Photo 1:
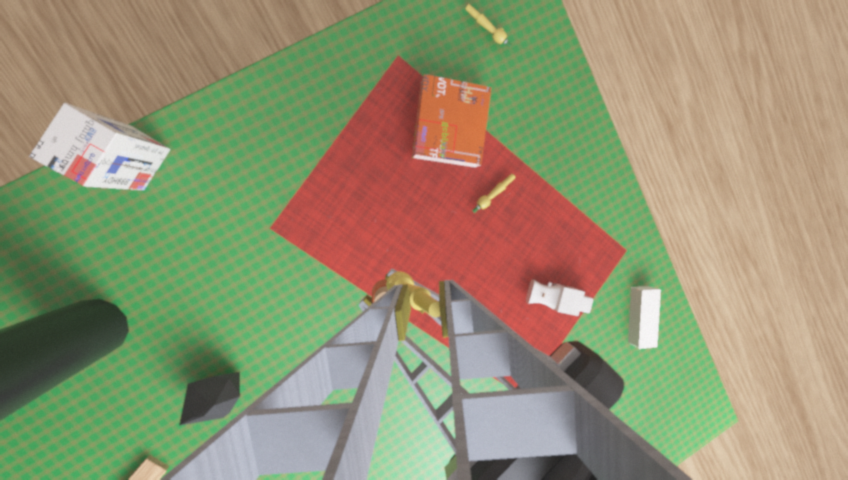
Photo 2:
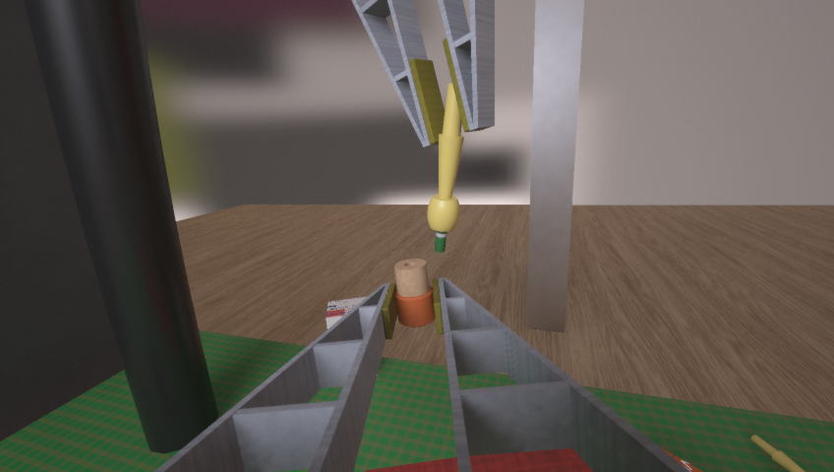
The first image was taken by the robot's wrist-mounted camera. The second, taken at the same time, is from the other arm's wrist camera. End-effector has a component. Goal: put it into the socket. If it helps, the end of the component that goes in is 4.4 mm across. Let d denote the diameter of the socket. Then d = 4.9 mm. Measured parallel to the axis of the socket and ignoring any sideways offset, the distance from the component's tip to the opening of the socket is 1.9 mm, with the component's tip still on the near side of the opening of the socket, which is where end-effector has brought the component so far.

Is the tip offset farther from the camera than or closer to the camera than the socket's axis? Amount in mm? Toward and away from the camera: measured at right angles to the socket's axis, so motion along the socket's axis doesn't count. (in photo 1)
13.9 mm closer

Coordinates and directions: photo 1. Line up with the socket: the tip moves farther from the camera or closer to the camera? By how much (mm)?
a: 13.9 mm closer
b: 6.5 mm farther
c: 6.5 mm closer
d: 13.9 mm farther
d

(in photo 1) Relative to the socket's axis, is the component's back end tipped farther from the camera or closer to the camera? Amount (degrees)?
1 deg closer

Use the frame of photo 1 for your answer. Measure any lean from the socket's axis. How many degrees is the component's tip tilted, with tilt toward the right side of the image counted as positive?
-13°

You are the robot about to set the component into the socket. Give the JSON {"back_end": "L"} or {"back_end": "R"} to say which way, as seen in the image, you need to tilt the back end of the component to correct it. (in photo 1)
{"back_end": "L"}
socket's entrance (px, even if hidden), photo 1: [385, 303]
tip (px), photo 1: [391, 278]
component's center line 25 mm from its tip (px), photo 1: [405, 288]
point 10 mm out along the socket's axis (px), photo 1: [386, 309]
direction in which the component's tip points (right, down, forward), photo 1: [-0.35, -0.08, 0.93]
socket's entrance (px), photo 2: [410, 264]
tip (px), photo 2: [439, 250]
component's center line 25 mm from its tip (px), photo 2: [445, 192]
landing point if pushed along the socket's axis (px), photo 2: [440, 254]
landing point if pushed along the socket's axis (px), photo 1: [391, 277]

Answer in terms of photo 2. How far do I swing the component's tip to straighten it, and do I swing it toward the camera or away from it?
8°, toward the camera

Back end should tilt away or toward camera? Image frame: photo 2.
away

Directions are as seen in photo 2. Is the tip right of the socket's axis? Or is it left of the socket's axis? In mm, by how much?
12.7 mm right

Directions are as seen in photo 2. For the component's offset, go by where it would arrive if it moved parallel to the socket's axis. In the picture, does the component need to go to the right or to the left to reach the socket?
It needs to go to the left.
